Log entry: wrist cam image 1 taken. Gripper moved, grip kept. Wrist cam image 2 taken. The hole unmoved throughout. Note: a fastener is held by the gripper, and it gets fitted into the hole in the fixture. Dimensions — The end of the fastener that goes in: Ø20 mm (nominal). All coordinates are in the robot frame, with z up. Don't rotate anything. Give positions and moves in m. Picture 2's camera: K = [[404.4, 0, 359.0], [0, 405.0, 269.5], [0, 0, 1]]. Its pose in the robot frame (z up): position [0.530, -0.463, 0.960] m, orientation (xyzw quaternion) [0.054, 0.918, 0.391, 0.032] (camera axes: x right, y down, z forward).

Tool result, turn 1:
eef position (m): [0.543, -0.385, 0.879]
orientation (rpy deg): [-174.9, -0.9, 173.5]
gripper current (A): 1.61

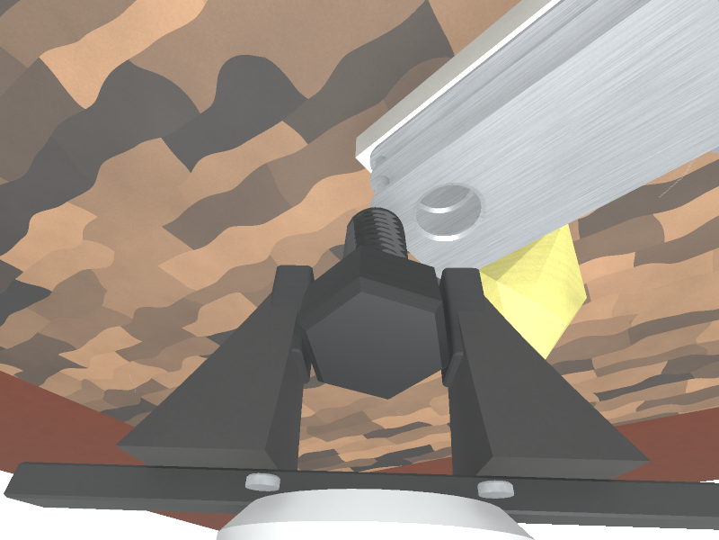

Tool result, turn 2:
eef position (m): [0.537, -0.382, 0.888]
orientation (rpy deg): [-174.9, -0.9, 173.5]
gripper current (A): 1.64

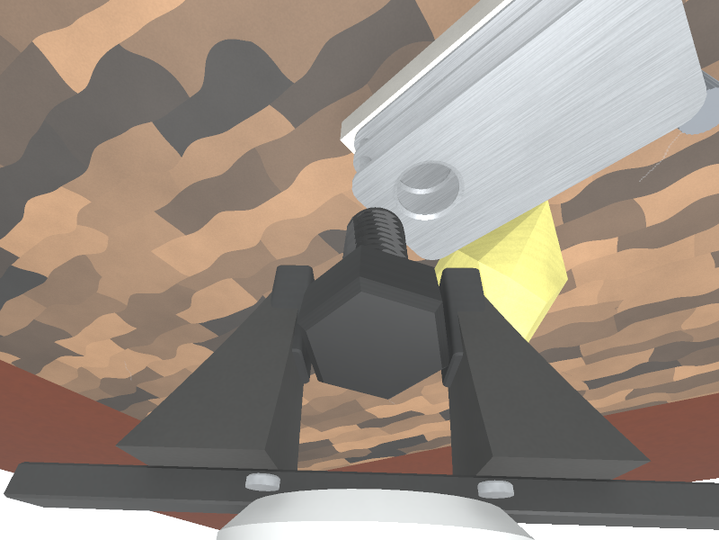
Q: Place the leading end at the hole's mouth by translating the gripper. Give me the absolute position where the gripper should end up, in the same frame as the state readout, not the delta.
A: [0.518, -0.387, 0.875]
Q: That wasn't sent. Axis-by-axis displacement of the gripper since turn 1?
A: [-0.006, 0.003, 0.009]
